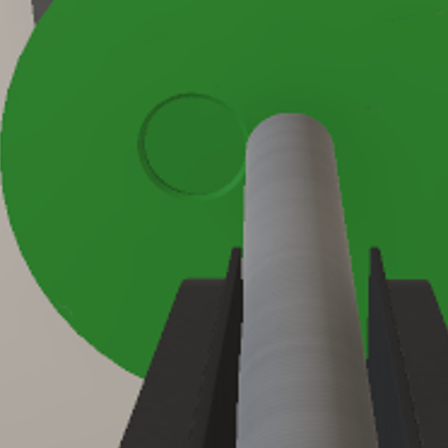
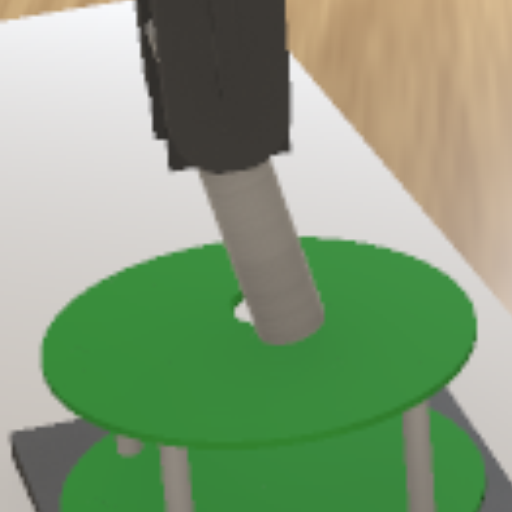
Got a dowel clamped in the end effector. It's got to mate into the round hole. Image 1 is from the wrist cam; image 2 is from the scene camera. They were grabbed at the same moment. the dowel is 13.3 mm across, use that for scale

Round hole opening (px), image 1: (194, 148)
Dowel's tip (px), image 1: (290, 152)
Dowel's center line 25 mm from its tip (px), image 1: (295, 247)
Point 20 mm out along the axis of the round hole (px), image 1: (175, 188)
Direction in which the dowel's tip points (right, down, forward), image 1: [-0.06, -0.53, 0.85]
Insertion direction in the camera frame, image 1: [-0.01, -0.32, 0.95]
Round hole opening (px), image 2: (273, 303)
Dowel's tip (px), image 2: (291, 323)
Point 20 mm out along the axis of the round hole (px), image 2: (265, 210)
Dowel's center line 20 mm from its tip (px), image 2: (260, 237)
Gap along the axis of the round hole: 0.0029 m
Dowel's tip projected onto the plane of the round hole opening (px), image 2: (292, 336)
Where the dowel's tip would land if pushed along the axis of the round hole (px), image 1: (290, 147)
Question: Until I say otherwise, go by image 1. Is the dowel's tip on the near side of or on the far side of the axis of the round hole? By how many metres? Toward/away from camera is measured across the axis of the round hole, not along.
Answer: Near side, 0.0043 m
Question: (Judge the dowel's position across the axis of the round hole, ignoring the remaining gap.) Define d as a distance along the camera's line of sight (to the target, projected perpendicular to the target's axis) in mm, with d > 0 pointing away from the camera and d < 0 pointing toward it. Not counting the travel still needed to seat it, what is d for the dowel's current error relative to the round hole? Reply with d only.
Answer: -4.3
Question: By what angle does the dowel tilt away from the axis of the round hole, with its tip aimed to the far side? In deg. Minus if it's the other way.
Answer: -12
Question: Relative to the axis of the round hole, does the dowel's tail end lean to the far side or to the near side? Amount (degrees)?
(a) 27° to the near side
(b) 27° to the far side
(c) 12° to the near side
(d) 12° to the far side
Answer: d
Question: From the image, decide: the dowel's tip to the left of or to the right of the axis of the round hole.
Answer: Right
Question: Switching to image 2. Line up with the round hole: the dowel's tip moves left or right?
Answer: Left
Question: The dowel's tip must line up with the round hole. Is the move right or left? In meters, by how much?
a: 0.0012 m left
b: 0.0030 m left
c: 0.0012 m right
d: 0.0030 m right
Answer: b
